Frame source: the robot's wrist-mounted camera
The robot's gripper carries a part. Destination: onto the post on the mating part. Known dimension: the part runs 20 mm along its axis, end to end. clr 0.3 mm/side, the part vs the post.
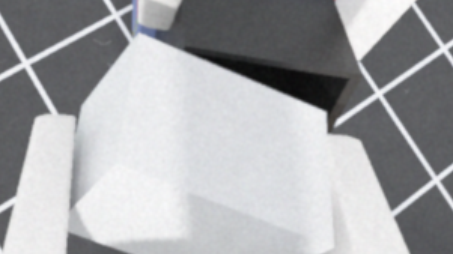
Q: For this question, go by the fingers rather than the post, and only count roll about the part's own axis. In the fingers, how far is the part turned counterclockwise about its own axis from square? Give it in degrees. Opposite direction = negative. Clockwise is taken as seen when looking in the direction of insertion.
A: -19

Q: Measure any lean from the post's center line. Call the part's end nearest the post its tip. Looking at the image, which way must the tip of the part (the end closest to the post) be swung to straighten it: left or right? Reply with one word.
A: left

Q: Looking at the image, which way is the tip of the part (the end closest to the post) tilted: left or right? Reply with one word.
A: right

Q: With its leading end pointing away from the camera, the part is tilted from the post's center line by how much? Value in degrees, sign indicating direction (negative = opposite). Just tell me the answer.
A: -8

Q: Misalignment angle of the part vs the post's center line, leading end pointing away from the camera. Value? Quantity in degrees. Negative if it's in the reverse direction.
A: -8

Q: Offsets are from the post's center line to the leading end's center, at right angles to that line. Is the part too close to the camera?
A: Yes.

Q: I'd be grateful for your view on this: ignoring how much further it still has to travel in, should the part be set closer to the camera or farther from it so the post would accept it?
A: farther

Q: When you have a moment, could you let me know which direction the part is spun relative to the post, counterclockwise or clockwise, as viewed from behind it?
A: Clockwise

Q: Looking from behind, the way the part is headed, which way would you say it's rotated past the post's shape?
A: Clockwise.

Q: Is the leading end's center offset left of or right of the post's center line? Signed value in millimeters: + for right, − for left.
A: -8

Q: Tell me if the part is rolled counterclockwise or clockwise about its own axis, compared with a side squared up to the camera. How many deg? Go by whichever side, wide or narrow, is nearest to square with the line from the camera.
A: Clockwise, 27°
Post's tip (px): (256, 102)
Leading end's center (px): (198, 107)
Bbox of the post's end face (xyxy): [157, 45, 363, 152]
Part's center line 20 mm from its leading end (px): (187, 235)
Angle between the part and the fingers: 7°
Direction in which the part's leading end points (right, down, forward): [0.16, -0.72, 0.67]
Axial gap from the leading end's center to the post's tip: 3 mm
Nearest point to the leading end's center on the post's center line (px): (259, 115)
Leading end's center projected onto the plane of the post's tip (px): (197, 94)
